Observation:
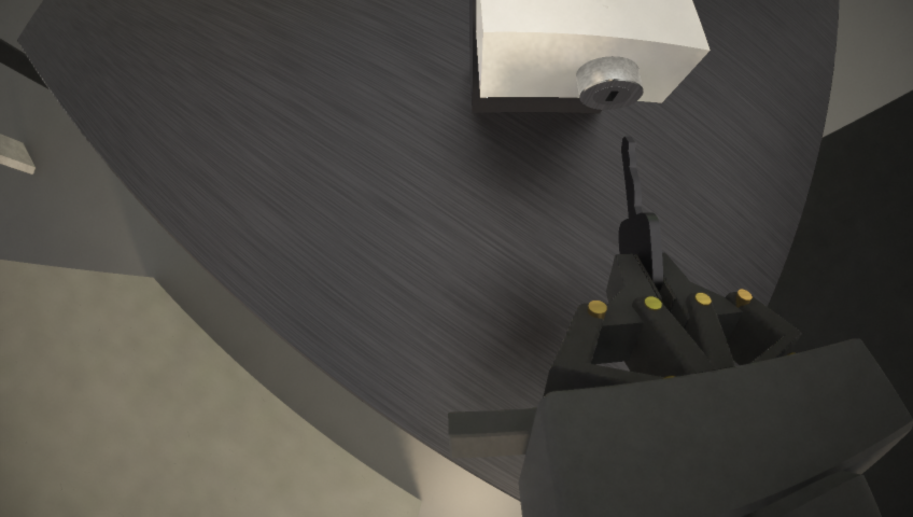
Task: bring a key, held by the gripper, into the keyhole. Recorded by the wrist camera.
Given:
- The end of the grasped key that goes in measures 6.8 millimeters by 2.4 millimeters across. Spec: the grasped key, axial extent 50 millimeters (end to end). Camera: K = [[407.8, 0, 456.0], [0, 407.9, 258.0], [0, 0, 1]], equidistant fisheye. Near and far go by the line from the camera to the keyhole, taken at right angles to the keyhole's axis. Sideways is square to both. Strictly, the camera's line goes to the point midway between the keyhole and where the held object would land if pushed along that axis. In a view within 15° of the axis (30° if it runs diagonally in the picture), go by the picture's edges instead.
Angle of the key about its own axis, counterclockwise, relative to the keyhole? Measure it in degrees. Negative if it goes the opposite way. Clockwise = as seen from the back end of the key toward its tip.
-2
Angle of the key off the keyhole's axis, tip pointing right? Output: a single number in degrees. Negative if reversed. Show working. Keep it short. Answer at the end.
Tip at [627, 137]
30 mm back along its center line: [637, 229]
If it were straight, that would be at [638, 229]
The difference has a component of 1.1 px left
At about 3.17 px/mm, that's 1.1 / 3.17 = 0.3 mm
Its back end leans asin(0.3 / 30) = 1° that way, so its tip points right
So: 1
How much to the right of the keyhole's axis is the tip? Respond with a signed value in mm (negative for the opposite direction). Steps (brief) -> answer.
Tip at [627, 137], keyhole at [611, 96]
Gap along the axis ≈ 14.1 mm
Pushed straight in, it lands at [620, 98]
Its miss has a component of 7.8 px right
Scale that way ≈ 2.96 px/mm
Offset = 7.8 / 2.96 = 2.6 mm
So: 2.6
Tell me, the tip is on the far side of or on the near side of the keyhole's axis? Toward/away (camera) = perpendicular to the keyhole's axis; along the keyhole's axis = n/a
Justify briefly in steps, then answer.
Tip at [627, 137], keyhole at [611, 96]
Gap along the axis ≈ 14.1 mm
Pushed straight in, it lands at [620, 98]
Its miss has a component of 3.9 px to the far side
Scale that way ≈ 1.35 px/mm
Offset = 3.9 / 1.35 = 2.9 mm
So: far side
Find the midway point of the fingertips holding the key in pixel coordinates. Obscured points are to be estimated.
[636, 272]
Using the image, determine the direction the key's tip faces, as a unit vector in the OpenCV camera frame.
[-0.03, -1.00, 0.08]
